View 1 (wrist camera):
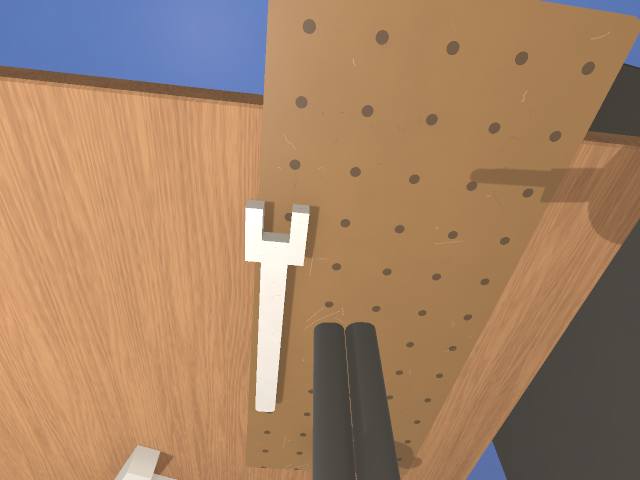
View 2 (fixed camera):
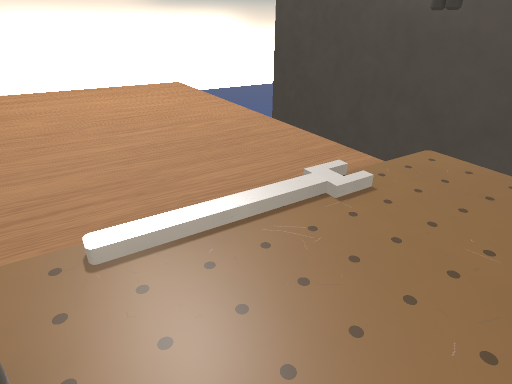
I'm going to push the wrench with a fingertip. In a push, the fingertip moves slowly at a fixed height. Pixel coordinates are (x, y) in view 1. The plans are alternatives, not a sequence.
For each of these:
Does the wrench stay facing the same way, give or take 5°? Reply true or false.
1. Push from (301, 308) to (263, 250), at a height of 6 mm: false
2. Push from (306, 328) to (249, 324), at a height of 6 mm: false
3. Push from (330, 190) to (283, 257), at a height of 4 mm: false
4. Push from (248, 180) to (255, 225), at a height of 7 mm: true
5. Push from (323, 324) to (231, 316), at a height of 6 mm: false
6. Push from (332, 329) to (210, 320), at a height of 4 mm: false
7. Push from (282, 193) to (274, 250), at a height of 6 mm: true
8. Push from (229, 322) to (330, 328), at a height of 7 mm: false
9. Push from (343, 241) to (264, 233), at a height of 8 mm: false
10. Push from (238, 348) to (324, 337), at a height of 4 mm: false
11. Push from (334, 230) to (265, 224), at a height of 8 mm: false
